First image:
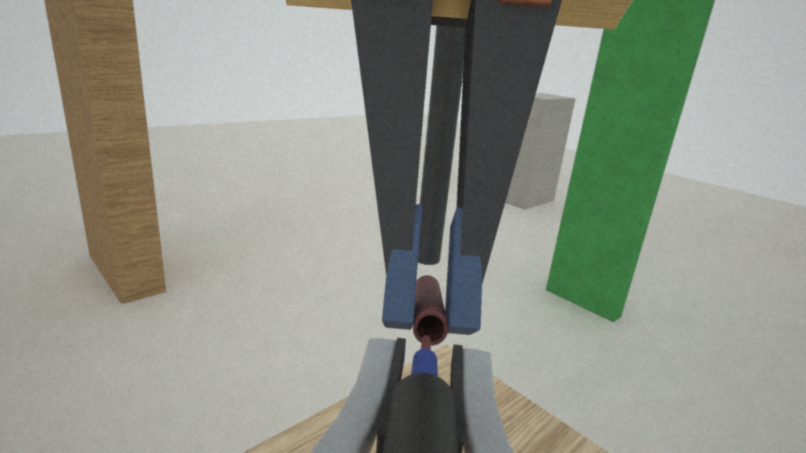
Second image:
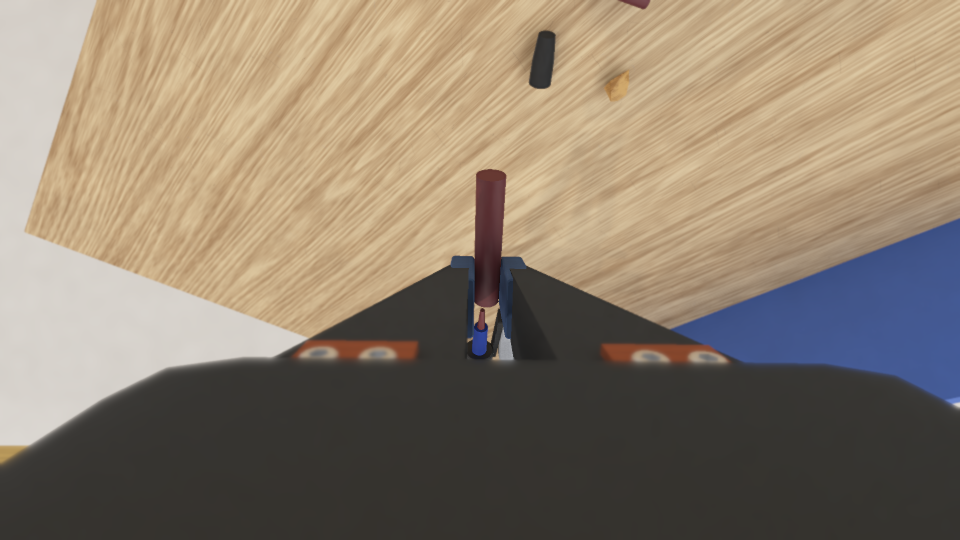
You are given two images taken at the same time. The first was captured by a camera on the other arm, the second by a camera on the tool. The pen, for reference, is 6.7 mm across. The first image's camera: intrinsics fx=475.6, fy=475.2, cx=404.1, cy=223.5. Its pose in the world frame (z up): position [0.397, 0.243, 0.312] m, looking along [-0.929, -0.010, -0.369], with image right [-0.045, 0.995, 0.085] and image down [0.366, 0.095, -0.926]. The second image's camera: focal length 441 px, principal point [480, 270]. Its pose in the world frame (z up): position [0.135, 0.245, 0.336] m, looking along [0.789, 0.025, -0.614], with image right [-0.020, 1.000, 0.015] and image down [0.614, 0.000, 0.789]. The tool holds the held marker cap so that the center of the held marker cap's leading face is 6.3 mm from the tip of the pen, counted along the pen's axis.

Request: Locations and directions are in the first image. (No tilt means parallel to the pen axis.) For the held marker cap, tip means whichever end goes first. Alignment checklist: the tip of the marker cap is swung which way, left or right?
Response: right
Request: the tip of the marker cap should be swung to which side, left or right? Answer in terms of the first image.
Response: left
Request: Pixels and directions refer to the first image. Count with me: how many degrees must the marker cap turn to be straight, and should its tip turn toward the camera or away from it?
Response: 8.8 degrees, away from the camera.
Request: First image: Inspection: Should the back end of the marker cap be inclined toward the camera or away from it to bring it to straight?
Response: The back end should be inclined 8.8° toward the camera.
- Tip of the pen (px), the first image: [426, 338]
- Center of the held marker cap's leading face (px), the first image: [430, 328]
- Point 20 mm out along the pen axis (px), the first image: [427, 308]
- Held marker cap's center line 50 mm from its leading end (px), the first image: [427, 289]
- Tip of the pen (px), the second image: [482, 310]
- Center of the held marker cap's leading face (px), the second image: [486, 300]
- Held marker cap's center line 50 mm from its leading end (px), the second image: [490, 185]
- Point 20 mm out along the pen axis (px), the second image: [485, 275]
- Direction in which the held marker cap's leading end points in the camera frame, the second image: [-0.02, 0.82, 0.58]
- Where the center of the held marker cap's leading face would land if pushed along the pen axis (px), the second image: [485, 310]
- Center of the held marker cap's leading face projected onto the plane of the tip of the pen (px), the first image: [430, 339]
